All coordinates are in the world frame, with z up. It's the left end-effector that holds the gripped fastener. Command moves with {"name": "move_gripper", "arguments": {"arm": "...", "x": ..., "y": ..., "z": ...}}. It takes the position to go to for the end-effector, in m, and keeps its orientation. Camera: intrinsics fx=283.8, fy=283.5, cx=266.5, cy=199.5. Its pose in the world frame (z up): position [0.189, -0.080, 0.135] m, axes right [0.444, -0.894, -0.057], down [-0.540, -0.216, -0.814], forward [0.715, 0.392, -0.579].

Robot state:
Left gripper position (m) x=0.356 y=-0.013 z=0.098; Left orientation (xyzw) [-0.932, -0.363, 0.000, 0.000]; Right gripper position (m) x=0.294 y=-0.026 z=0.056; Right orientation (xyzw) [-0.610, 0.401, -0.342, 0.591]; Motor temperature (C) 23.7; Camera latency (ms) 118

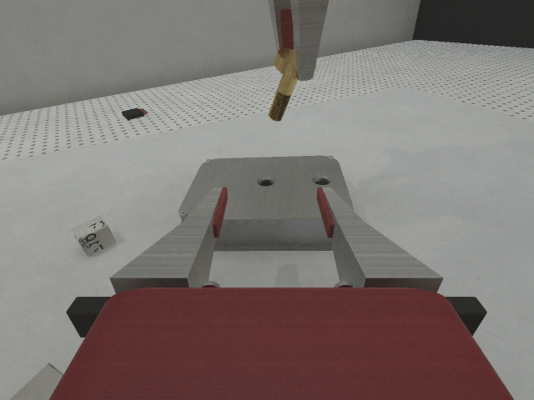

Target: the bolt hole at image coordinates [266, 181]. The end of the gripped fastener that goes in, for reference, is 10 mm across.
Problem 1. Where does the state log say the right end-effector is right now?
x=0.294 y=-0.026 z=0.056
